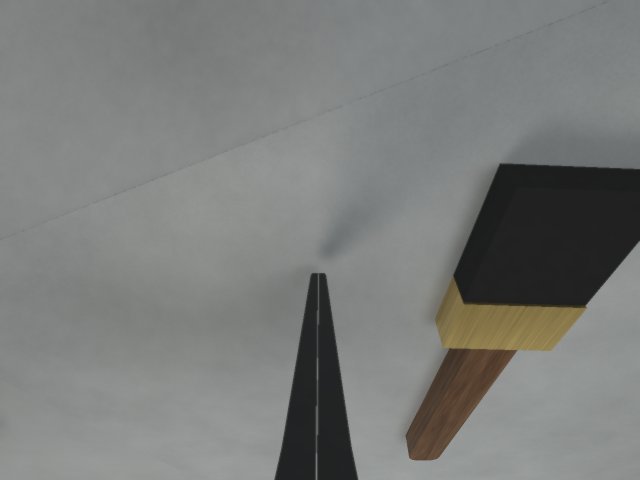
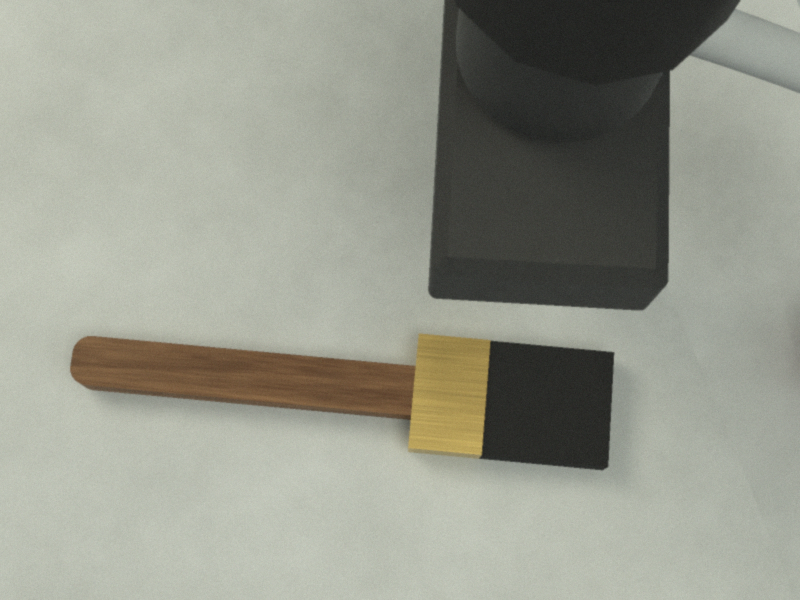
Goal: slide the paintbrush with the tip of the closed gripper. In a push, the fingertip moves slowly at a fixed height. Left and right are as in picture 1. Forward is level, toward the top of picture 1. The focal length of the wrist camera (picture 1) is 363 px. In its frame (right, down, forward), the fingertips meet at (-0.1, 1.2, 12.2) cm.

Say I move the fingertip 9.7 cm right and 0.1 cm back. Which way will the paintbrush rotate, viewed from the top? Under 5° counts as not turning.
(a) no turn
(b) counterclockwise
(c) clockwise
c

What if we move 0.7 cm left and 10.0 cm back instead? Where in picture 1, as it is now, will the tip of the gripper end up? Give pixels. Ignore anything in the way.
(305, 408)

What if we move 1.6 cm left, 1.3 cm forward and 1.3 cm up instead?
(262, 279)

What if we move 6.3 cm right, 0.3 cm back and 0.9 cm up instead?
(513, 304)
